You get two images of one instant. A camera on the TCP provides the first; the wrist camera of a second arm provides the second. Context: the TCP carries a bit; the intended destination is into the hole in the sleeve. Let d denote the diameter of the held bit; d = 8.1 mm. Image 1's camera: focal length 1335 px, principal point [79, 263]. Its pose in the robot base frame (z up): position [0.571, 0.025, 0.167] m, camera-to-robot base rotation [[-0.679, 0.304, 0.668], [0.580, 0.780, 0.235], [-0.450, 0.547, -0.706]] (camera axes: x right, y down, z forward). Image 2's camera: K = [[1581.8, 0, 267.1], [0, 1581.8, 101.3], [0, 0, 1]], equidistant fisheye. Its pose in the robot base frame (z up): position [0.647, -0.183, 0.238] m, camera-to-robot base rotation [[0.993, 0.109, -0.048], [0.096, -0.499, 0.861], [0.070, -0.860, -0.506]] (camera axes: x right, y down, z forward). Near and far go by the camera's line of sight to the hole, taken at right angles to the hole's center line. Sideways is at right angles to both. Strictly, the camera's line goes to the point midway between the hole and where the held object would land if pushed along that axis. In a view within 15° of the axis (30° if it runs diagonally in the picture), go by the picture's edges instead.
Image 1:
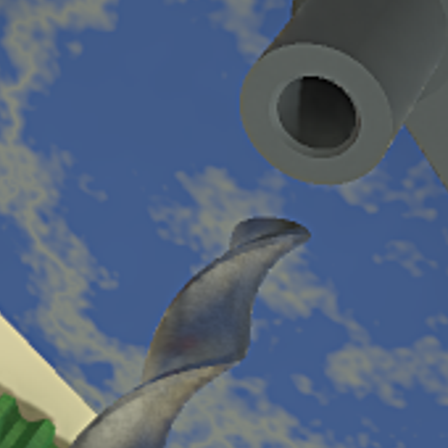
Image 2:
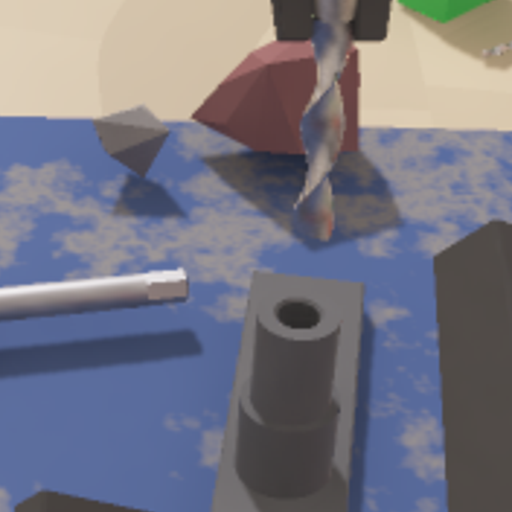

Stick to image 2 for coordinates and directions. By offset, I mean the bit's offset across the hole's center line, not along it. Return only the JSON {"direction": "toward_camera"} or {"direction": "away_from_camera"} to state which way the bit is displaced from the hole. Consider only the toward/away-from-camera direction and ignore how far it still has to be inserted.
{"direction": "away_from_camera"}

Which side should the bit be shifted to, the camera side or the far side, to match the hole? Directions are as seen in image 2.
The camera side, 4 mm.

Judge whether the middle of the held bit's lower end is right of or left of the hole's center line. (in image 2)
Right

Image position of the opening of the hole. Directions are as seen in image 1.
[314, 116]

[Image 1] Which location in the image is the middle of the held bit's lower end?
[271, 233]

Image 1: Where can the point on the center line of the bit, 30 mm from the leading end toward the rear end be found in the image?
[141, 431]

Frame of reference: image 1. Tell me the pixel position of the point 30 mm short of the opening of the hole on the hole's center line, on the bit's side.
[203, 275]

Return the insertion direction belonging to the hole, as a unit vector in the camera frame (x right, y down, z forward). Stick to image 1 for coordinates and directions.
[0.45, -0.55, 0.71]

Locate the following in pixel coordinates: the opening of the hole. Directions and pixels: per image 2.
[299, 313]

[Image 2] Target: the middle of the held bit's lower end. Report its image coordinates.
[311, 231]

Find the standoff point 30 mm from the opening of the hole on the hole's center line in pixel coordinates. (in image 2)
[312, 185]

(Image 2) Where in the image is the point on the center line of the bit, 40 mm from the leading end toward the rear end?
[330, 46]

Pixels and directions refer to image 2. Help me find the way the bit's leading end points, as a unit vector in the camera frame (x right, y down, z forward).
[-0.07, 0.86, 0.51]

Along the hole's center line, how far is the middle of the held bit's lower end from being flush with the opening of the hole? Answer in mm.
17 mm

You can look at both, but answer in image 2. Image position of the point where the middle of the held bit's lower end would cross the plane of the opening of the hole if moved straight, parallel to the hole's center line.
[303, 302]

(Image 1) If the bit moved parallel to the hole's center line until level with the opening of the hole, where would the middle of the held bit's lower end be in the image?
[327, 146]

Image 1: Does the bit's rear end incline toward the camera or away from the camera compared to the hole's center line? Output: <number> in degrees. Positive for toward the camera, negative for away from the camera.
0
